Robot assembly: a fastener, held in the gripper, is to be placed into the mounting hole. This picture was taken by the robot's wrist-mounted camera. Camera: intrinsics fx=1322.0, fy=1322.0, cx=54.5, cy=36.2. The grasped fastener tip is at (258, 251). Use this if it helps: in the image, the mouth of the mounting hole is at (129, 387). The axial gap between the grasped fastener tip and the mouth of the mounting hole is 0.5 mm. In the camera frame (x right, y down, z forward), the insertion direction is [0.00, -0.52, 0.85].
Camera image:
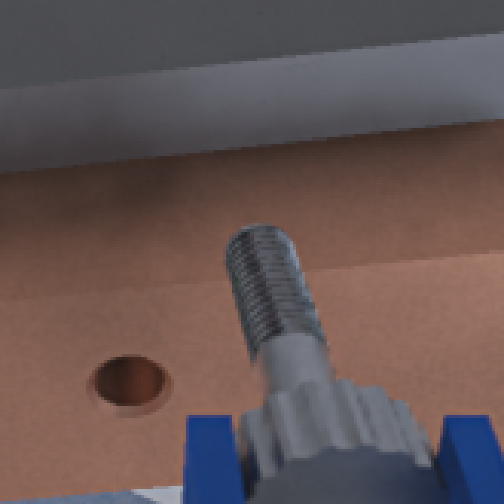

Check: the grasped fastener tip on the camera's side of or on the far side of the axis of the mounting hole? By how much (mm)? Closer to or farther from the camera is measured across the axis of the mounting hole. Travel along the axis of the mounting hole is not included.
20 mm to the camera's side

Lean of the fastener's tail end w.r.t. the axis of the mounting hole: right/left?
Right

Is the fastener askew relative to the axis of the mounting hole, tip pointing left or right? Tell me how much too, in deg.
3° left

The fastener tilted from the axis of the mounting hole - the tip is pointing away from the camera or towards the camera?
Away

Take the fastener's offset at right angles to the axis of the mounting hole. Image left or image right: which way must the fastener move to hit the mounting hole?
Image left
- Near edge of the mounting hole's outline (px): (125, 362)
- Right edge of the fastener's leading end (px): (292, 246)
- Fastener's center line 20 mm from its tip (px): (294, 370)
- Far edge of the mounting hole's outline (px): (133, 412)
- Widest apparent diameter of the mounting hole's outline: 71 px
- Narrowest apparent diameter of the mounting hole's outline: 51 px
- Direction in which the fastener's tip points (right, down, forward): [-0.04, -0.44, 0.90]
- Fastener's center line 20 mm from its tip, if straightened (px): (284, 383)
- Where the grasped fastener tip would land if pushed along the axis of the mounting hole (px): (257, 248)
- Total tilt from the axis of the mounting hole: 6°
